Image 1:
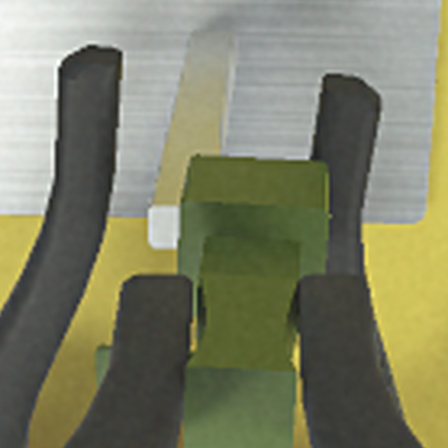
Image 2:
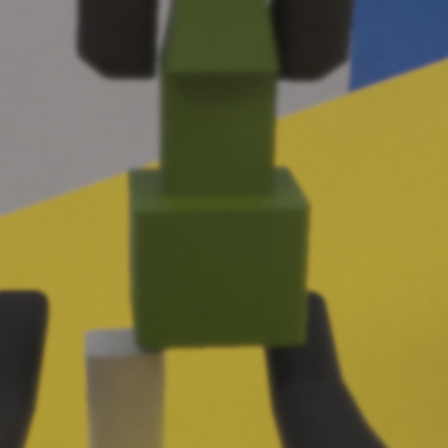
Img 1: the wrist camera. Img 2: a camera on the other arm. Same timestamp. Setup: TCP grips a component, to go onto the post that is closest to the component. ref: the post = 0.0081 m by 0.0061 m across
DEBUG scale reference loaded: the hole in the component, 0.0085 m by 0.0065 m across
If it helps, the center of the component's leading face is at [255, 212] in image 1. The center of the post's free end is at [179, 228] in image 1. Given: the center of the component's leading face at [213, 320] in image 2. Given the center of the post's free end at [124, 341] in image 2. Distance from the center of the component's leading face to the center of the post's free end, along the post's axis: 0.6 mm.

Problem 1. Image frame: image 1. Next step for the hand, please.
Swing the component's back end 3° to the far side, pivoting on its leading end. Turn it 2° counterclockwise, as seen from its back end. Shift the component 9.3 mm left and 4.0 mm to the far side. Then push it straight on.
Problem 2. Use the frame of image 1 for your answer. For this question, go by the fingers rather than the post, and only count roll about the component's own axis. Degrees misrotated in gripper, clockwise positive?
+3°
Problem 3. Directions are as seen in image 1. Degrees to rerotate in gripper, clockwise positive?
-3°
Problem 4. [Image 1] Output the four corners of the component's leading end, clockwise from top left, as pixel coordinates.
[189, 152], [328, 160], [319, 269], [185, 262]
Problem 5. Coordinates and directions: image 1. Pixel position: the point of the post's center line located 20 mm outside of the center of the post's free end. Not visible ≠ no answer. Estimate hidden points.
[165, 309]
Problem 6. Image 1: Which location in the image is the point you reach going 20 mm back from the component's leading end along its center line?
[249, 284]
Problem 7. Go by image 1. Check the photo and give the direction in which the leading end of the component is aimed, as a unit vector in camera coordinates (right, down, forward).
[0.03, -0.46, 0.89]
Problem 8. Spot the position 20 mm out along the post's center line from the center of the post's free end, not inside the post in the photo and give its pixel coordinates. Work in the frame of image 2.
[121, 156]
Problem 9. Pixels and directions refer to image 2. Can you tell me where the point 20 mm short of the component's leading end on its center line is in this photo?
[216, 135]
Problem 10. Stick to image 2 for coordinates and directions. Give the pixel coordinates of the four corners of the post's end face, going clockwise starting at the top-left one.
[83, 330], [160, 326], [166, 353], [86, 356]
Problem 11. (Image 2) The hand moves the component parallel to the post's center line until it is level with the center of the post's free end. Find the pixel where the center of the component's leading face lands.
[213, 324]
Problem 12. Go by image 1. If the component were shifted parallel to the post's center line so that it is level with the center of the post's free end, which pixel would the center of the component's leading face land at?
[255, 210]
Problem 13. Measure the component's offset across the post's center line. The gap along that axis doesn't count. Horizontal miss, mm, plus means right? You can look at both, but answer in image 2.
9.3 mm
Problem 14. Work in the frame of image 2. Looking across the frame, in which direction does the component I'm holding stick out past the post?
To the right.
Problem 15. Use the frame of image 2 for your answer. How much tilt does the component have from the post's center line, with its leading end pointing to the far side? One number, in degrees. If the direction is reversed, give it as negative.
-3
